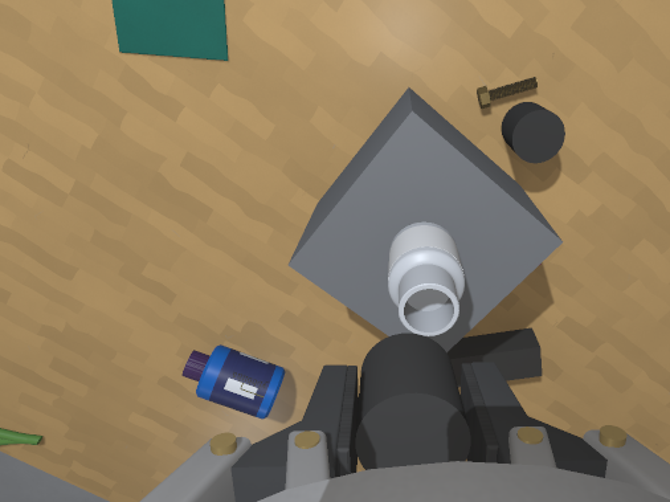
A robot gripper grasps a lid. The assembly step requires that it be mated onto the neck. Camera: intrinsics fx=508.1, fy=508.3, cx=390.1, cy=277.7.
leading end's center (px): (406, 374)
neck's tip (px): (428, 311)
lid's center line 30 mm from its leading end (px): (413, 442)
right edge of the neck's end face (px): (458, 309)
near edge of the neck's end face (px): (427, 285)
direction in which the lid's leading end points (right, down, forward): [-0.02, -0.32, 0.95]
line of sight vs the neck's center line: 30.1°
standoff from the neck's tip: 34.7 mm
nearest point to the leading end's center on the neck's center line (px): (435, 373)
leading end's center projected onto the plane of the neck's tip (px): (405, 311)

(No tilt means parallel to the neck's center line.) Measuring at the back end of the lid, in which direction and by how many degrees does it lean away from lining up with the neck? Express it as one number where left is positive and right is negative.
-2.5°

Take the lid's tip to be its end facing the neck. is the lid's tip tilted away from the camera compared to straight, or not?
yes
